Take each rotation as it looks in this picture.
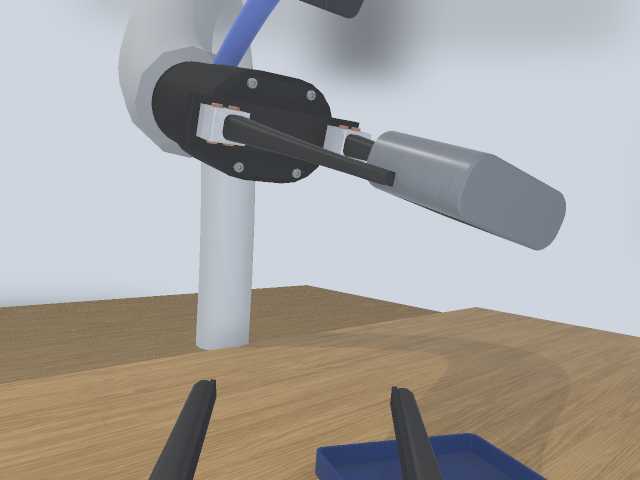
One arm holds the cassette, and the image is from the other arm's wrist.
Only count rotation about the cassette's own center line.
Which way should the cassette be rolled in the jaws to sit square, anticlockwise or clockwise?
anticlockwise
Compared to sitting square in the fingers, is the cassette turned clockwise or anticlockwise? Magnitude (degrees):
12.5 degrees clockwise
